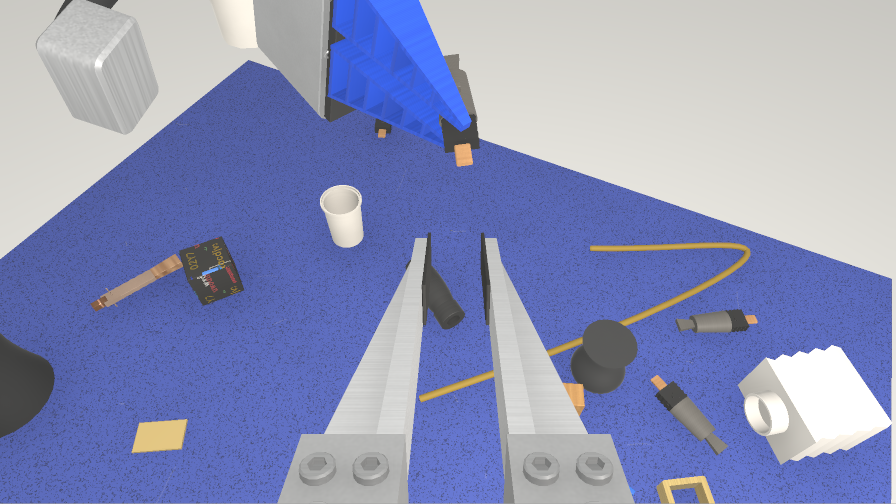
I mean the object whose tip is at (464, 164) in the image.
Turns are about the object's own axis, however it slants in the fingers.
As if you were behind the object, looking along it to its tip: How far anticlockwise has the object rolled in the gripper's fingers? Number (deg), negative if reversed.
-18
